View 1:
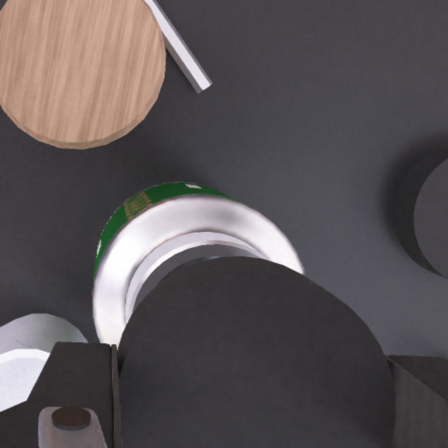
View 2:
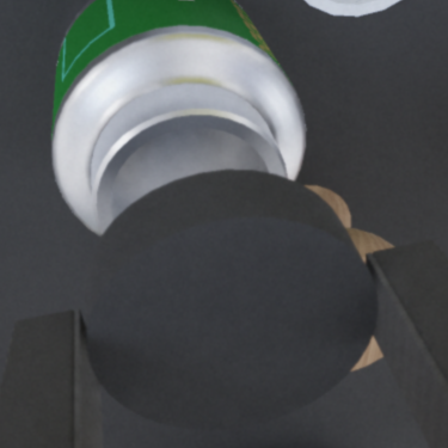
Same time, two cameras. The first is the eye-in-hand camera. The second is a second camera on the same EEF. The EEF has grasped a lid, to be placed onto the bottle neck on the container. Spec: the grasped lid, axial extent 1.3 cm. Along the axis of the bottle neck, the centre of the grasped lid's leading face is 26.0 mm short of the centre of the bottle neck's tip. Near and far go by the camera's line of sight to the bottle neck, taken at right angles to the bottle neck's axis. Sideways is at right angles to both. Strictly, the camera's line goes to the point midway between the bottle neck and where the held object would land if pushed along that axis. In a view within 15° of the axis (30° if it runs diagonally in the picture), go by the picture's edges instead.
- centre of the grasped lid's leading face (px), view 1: [236, 376]
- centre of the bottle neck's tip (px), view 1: [214, 326]
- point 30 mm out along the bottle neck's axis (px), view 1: [247, 384]
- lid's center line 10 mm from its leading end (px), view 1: [250, 402]
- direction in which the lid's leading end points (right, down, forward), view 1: [0.02, -0.04, 1.00]
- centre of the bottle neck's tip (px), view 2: [191, 200]
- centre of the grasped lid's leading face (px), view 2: [218, 281]
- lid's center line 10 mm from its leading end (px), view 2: [229, 323]
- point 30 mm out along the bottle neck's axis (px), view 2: [217, 300]
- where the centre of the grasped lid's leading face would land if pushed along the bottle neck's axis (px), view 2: [196, 197]
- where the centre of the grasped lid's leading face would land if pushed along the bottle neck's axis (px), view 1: [209, 328]
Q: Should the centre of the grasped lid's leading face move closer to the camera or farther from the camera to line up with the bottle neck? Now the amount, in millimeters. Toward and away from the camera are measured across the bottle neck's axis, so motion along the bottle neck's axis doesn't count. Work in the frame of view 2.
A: 0 mm
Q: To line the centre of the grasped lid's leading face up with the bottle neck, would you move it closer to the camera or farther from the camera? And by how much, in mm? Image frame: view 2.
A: 0 mm
